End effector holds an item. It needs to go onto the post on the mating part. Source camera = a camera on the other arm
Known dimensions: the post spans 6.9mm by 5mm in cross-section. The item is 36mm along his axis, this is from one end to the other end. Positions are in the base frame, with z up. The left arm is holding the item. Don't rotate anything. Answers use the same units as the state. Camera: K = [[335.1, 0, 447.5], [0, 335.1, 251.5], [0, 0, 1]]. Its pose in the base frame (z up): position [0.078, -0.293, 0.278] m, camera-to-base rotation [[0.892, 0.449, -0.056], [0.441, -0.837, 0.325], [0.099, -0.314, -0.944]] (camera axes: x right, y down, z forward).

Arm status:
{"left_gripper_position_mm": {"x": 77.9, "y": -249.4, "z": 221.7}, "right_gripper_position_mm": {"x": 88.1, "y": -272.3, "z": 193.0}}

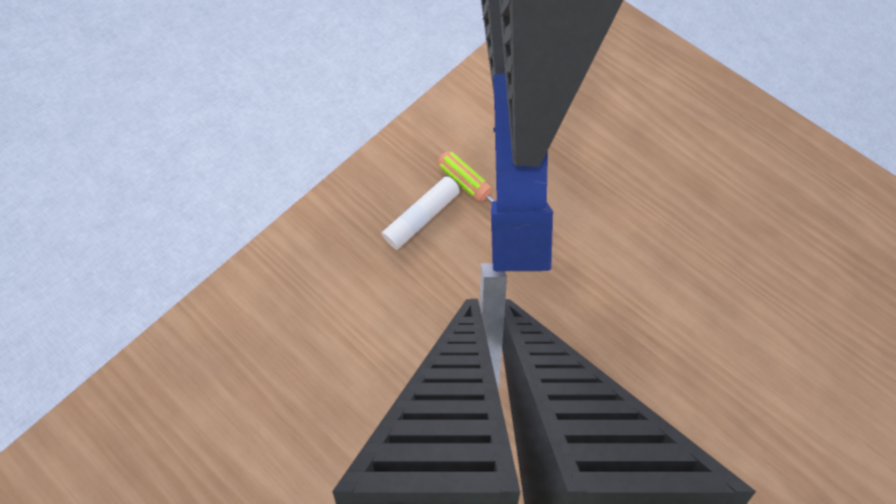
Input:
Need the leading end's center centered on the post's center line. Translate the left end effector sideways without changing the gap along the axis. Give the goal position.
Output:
{"x": 72.8, "y": -251.8, "z": 221.0}
